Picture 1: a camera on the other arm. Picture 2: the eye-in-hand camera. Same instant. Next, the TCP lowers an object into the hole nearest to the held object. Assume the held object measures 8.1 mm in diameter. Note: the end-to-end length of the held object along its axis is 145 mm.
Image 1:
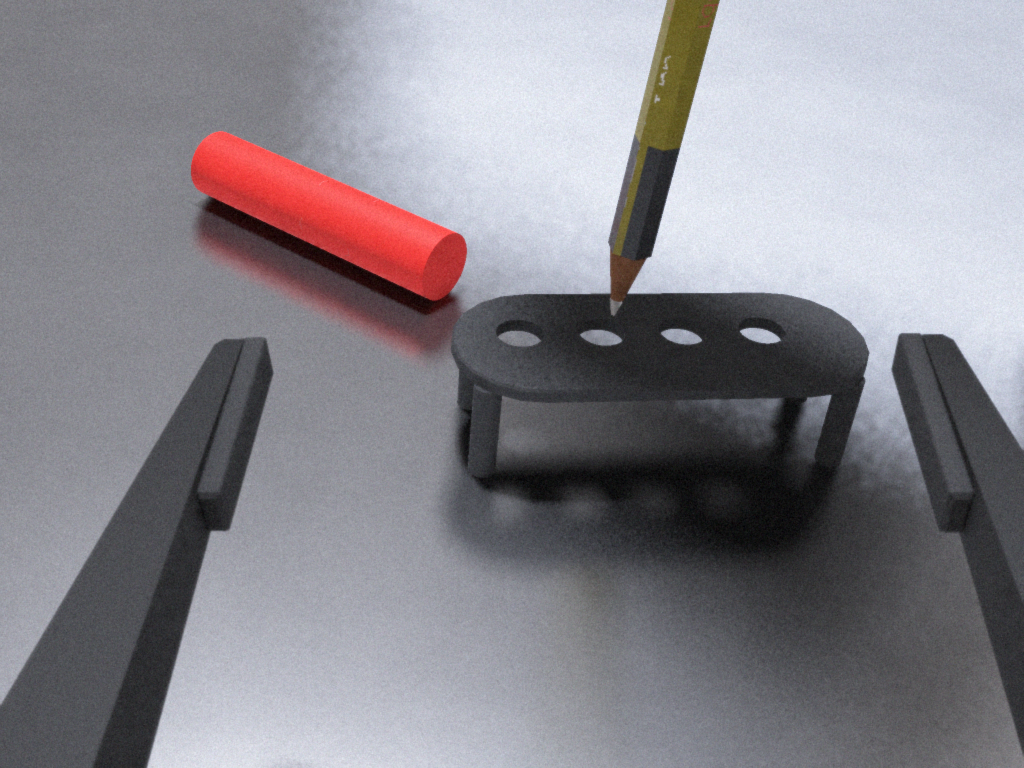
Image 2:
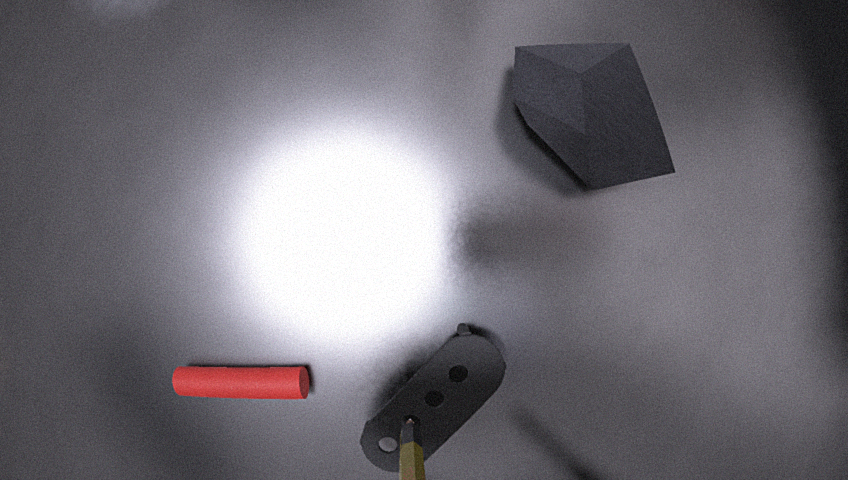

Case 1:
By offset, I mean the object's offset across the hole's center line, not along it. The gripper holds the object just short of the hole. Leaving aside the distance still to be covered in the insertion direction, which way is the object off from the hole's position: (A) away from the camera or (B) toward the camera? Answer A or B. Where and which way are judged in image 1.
A
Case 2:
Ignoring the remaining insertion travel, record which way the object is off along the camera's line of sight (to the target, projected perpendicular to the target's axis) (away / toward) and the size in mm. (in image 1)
Away, 2.5 mm
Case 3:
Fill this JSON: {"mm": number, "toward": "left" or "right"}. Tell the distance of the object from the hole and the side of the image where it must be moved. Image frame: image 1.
{"mm": 1.5, "toward": "left"}
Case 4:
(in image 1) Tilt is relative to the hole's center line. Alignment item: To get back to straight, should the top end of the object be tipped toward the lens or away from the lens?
The top end should be tipped 4° toward the lens.
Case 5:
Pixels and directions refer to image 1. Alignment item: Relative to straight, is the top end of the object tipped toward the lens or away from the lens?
The top end is tipped 4° away from the lens.
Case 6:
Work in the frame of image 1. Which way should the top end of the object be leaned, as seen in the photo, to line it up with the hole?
Left
